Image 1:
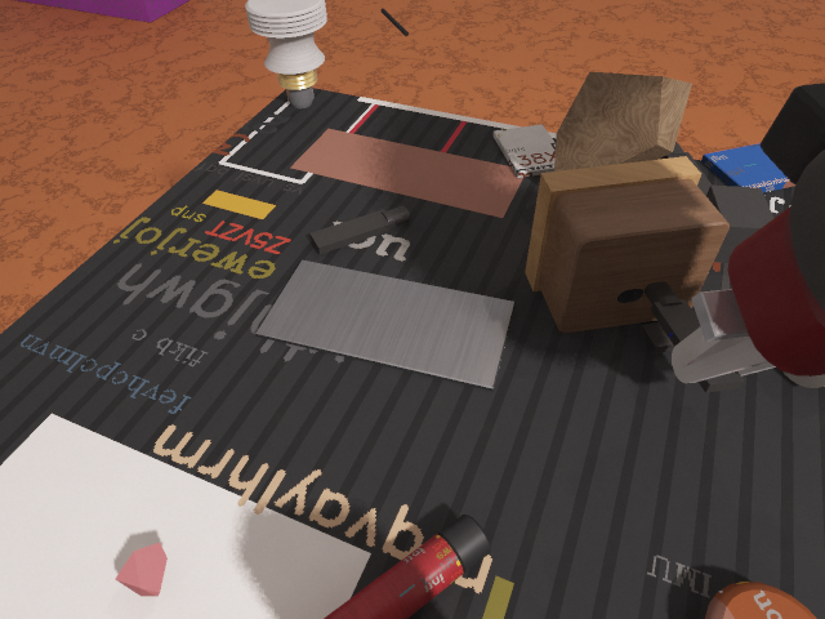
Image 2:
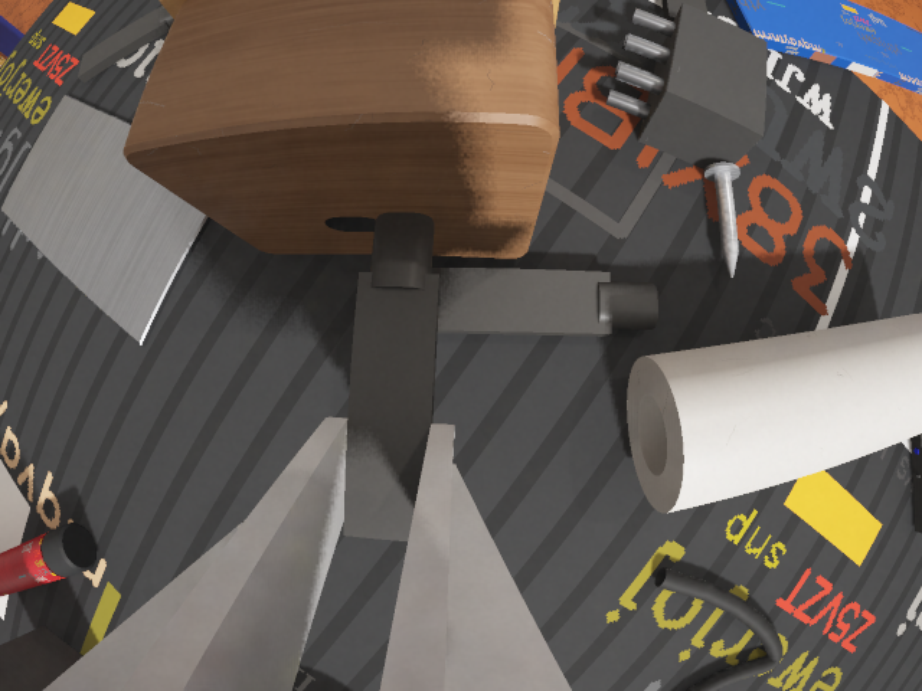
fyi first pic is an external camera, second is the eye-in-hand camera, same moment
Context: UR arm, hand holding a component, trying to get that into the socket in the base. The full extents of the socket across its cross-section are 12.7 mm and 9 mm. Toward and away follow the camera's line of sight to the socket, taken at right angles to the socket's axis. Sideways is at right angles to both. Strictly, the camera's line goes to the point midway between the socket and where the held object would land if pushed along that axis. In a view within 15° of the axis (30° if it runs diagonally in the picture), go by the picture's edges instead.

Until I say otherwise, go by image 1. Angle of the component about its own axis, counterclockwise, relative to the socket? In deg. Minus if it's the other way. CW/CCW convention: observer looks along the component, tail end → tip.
-3

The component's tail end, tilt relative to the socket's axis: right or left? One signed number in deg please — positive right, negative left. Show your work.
Tip at (655, 287)
50 mm back along its center line: (712, 368)
If it were straight, that would be at (708, 372)
The difference has a component of 4.5 px right
At about 2.62 px/mm, that's 4.5 / 2.62 = 1.7 mm
Its tail end leans asin(1.7 / 50) = 2° that way, so its tip points left
=> +2

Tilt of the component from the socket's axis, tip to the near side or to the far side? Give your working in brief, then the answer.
If it were straight, the component would be seen about 54° from end-on
It's seen about 52° from end-on
Its tail end leans 54 - 52 = 2° to the near side, so its tip points to the far side
=> Far side

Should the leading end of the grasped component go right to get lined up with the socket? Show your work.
Tip at (655, 287), socket at (630, 295)
Gap along the axis ≈ 0.3 mm
Pushed straight in, it lands at (655, 287)
Its miss has a component of 25.6 px right
Scale that way ≈ 2.26 px/mm
Offset = 25.6 / 2.26 = 11.3 mm
=> No
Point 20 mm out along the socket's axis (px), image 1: (648, 327)
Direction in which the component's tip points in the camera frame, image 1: [-0.16, -0.68, 0.71]
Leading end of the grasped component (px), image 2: (405, 220)
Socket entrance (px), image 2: (354, 224)
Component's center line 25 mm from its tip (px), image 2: (395, 347)
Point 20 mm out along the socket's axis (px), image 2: (344, 320)
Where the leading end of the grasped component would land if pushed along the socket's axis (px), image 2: (405, 218)

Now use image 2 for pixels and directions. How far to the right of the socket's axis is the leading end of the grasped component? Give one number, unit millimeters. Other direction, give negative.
+10.0

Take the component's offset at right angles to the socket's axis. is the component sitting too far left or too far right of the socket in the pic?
too far right
